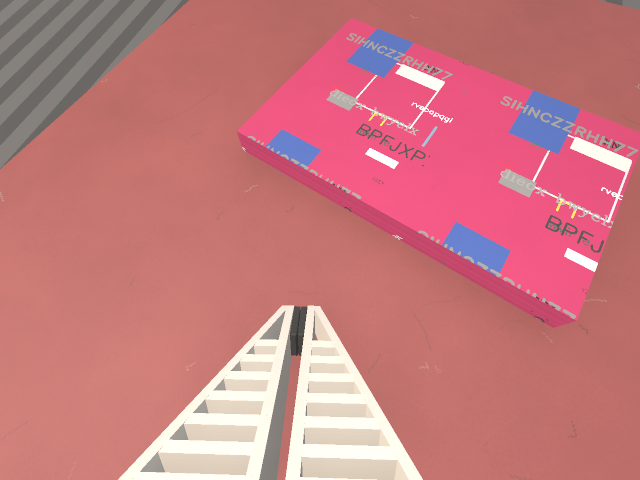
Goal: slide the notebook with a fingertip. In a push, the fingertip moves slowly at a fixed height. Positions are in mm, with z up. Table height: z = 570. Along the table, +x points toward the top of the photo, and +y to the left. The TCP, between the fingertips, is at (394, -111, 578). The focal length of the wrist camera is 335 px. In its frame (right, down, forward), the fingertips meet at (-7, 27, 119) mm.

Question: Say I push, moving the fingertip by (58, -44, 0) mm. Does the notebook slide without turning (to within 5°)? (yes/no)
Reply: yes

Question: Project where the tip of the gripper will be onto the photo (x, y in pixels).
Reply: (406, 180)

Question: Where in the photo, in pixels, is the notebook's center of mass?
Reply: (432, 142)

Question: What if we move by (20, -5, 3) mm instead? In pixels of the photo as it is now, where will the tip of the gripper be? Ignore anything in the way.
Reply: (314, 261)

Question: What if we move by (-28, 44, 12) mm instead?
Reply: (144, 405)
